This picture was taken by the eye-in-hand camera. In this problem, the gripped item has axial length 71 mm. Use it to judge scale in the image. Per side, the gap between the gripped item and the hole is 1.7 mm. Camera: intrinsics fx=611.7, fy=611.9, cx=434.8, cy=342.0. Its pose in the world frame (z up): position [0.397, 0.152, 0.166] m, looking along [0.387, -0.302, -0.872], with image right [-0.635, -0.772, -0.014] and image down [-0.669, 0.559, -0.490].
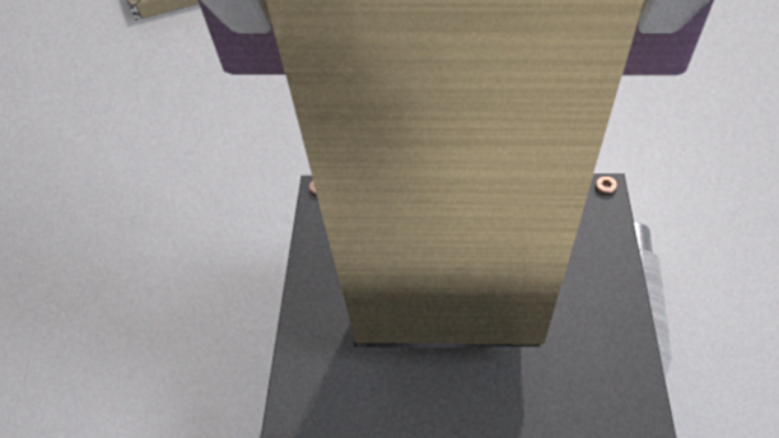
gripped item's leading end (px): (450, 295)
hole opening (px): (446, 297)
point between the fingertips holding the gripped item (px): (453, 46)
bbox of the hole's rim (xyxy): [353, 251, 540, 347]
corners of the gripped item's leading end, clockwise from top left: (364, 251), (537, 252), (544, 344), (355, 342)
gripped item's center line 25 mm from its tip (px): (451, 207)
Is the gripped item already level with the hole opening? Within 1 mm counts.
no
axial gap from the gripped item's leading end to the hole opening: 10.9 mm
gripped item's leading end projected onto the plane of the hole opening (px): (449, 325)
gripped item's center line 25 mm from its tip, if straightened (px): (451, 207)
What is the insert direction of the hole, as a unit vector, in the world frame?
[0.00, 0.00, -1.00]
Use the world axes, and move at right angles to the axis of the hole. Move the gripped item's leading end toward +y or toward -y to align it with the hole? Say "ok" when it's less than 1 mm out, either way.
-y
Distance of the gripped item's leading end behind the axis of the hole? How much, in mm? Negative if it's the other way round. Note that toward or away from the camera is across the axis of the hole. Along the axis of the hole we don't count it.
-6.9
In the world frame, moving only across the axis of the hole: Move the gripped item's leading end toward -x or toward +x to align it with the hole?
+x
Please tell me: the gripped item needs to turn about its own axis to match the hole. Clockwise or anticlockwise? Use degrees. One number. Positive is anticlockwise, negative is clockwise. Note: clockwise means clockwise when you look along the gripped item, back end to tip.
1
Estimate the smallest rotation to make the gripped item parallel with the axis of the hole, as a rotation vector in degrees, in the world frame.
[0, 0, 0]
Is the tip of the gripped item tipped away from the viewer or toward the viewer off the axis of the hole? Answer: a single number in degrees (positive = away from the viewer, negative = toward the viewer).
0
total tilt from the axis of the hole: 0°
